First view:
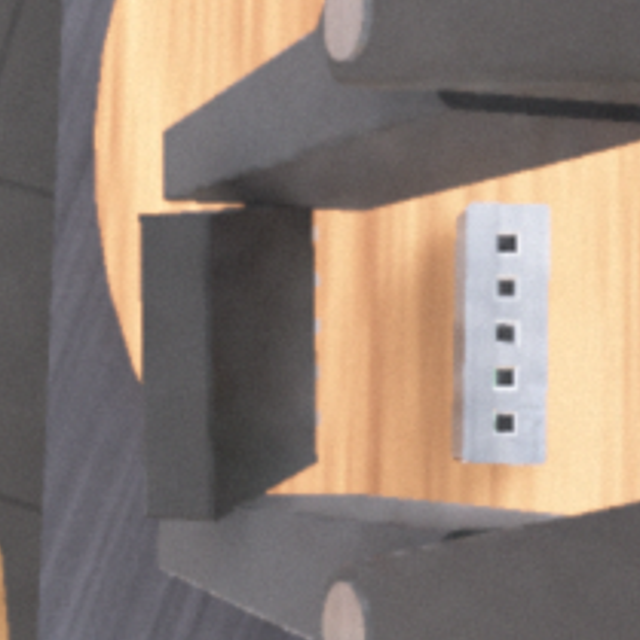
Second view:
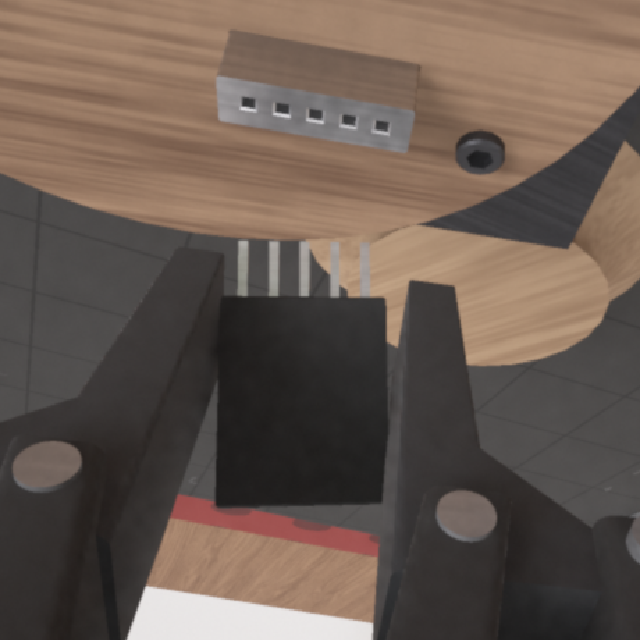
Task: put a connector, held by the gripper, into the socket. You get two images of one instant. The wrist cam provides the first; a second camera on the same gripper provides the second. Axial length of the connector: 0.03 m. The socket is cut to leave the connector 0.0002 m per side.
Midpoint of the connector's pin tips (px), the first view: [313, 325]
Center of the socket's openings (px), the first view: [506, 332]
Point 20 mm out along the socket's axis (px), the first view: [552, 317]
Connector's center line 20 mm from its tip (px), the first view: [229, 351]
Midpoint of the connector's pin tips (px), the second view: [304, 243]
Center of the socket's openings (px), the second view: [315, 116]
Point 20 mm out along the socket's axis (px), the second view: [284, 270]
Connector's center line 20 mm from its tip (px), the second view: [304, 413]
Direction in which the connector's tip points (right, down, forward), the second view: [-0.03, -0.98, 0.20]
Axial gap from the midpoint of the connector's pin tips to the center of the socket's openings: 5.3 mm
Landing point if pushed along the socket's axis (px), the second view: [311, 208]
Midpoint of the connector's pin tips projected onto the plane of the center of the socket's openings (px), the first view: [310, 329]
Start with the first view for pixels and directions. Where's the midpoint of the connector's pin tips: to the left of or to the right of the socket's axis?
Left
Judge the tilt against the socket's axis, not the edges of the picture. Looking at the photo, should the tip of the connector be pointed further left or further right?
It should be pointed further left.
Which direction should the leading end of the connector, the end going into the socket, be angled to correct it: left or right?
left
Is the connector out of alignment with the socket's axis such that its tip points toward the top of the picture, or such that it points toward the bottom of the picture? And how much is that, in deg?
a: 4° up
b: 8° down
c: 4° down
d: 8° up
d
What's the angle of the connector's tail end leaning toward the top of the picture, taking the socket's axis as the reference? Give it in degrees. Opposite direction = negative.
-8
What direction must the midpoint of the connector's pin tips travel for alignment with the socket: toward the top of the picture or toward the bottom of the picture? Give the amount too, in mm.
Down, 0.4 mm
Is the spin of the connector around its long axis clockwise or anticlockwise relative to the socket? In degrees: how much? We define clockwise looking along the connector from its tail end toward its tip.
Anticlockwise, 1°
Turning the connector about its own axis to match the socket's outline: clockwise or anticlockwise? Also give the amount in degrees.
Clockwise, 1°
